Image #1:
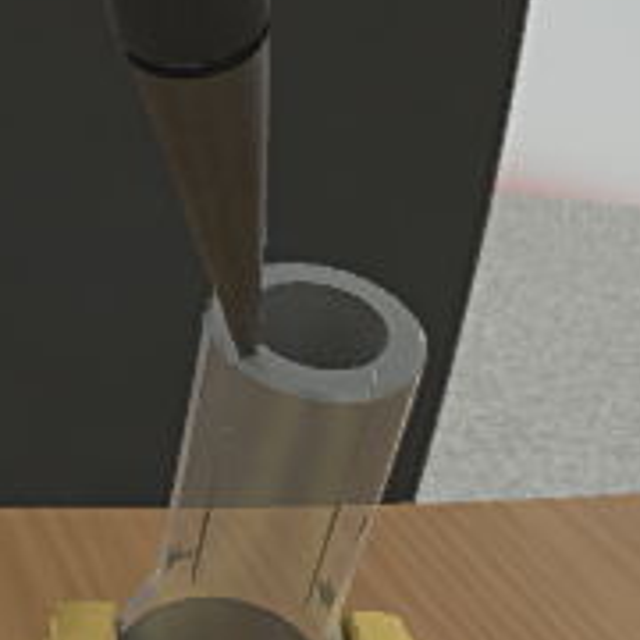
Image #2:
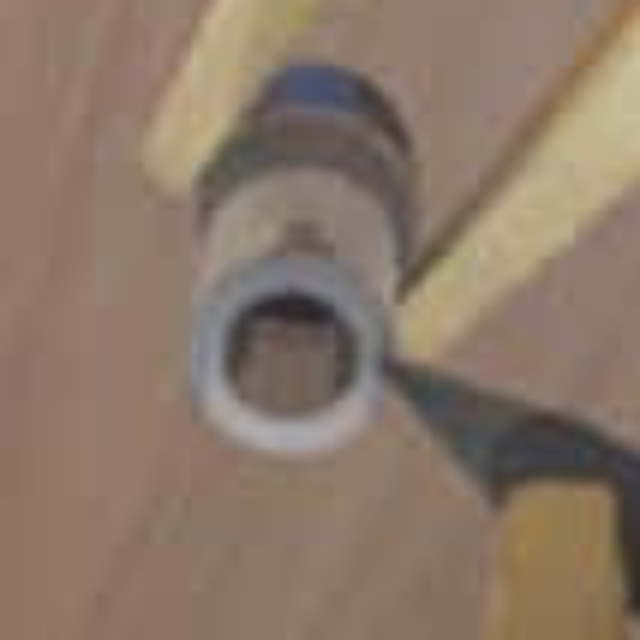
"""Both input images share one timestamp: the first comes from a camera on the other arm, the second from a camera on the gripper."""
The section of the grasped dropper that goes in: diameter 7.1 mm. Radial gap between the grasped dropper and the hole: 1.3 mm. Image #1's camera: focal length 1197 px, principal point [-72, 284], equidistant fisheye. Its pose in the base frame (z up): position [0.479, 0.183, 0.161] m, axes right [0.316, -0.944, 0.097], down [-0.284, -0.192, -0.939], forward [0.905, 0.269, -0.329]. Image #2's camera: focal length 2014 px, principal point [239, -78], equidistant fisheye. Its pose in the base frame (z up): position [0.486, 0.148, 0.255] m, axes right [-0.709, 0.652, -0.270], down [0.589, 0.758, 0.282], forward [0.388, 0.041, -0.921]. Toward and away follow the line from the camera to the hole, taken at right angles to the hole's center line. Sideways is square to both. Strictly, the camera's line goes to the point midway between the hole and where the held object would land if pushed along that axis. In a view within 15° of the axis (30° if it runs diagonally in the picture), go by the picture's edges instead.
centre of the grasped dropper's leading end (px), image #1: [247, 348]
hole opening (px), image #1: [318, 323]
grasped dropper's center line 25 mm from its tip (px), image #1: [194, 29]
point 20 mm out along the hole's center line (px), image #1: [377, 40]
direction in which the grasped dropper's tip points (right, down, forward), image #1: [0.29, 0.64, 0.71]
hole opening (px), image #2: [290, 357]
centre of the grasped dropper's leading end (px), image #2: [383, 362]
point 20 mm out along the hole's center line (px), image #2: [278, 462]
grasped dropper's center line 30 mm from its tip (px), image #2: [584, 498]
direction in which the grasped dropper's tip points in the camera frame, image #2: [-0.31, -0.06, 0.95]
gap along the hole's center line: 0 mm
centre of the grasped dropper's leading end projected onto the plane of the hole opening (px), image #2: [383, 360]
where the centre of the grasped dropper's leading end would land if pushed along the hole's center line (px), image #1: [246, 353]
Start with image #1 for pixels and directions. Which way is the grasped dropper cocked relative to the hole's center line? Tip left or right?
right
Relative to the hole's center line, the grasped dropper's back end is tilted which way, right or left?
left
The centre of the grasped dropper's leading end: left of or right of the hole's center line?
left
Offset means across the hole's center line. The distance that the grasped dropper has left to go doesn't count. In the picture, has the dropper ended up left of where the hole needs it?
Yes
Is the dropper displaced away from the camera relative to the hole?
No
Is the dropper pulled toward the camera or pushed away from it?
pulled
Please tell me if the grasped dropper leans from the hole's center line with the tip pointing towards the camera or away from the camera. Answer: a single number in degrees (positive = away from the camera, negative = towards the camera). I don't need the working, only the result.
18
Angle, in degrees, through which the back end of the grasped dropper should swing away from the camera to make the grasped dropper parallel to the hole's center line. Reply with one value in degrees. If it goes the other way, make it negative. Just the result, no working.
18
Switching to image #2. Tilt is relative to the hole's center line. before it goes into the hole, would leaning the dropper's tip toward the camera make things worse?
no
